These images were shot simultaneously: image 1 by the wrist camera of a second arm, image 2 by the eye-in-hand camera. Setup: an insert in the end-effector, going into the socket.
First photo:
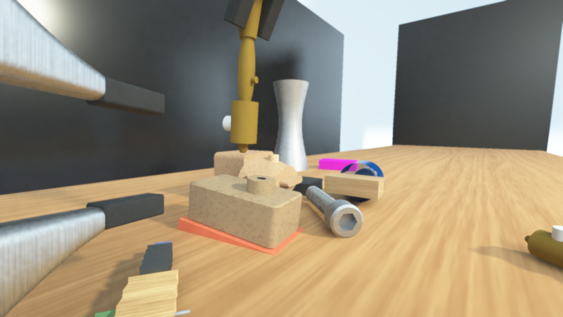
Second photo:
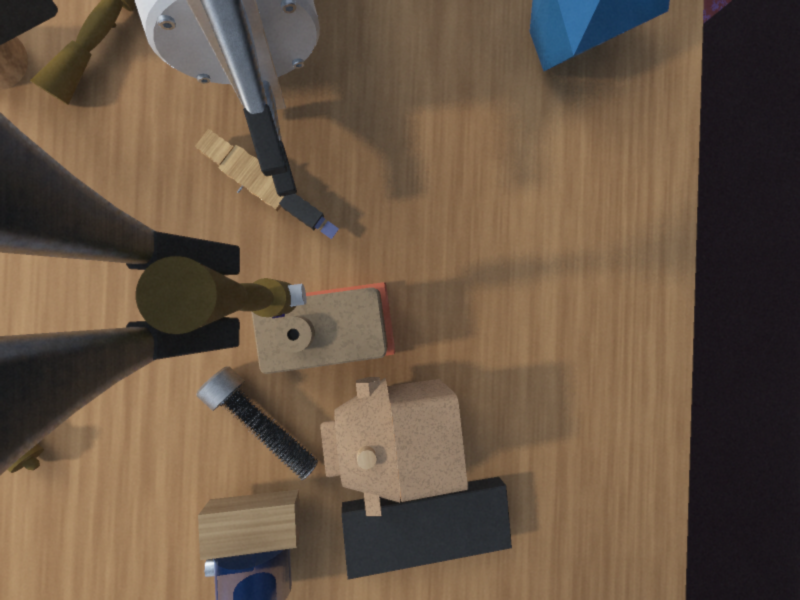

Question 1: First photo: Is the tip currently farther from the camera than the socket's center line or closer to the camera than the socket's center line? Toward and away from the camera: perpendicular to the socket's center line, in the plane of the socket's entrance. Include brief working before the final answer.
The first photo: tip at [242, 152], socket at [261, 178]
The second photo: tip at [284, 298], socket at [293, 334]
Let g be the gap along the axis, d the offset away from the first photo's camera, and s the offset to the right in the first photo
s ≈ -10.7 mm
In the first photo it looks 11.5 mm out along the axis: 0.97 g + 0.24 d + 0.01 s = 11.5
In the second photo it looks -14.4 mm across the axis (down is positive): 0.94 d + 0.35 s = -14.4
Solving: g = 14.8 mm, d = -11.3 mm
Final answer: closer
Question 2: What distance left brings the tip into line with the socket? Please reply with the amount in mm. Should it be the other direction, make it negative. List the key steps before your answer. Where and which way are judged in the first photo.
Tip at [242, 152], socket at [261, 178]
Gap along the axis ≈ 14.7 mm
Pushed straight in, it lands at [240, 182]
Its miss has a component of 20.8 px left
Scale that way ≈ 1.94 px/mm
Offset = 20.8 / 1.94 = 10.7 mm
Final answer: -10.7
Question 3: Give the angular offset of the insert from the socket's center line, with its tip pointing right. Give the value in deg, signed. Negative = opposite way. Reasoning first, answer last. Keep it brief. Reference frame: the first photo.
Tip at [242, 152]
50 mm back along its center line: [247, 44]
If it were straight, that would be at [252, 44]
The difference has a component of 4.7 px left
At about 2.21 px/mm, that's 4.7 / 2.21 = 2.1 mm
Its tail end leans asin(2.1 / 50) = 2° that way, so its tip points right
Final answer: 2
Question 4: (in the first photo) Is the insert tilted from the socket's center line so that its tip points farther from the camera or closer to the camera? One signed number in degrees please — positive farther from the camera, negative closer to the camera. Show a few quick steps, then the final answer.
If it were straight, the insert would be seen about 82° from end-on
It's seen about 83° from end-on
Its tail end leans 83 - 82 = 1° farther from the camera, so its tip points closer to the camera
Final answer: -1
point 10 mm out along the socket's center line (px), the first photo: [263, 160]
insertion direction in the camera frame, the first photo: [-0.11, 0.98, 0.15]
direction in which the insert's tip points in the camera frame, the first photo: [-0.06, 0.99, 0.13]
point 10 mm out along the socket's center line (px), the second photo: [286, 337]
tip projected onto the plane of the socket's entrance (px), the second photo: [294, 298]
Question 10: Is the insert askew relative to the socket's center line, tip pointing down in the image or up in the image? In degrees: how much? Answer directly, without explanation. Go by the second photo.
0°
